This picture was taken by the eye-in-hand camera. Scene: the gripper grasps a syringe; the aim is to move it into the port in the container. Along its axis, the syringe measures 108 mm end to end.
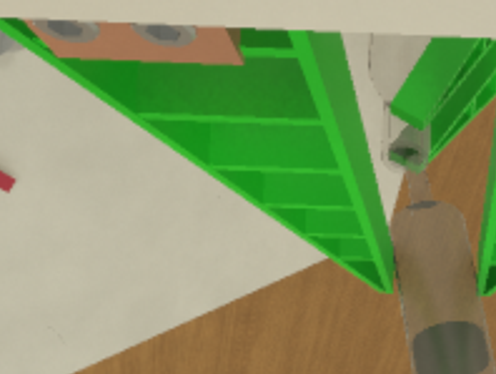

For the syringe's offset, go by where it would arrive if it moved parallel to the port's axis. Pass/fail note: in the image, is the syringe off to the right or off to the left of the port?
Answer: Off to the right
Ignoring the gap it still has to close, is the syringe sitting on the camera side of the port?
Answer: Yes
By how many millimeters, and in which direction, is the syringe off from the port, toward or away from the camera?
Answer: 1.7 mm toward the camera
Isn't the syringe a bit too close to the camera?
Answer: Yes
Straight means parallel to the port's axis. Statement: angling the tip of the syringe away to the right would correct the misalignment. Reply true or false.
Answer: true
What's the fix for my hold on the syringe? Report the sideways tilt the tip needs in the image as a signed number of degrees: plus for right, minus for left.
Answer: 10°
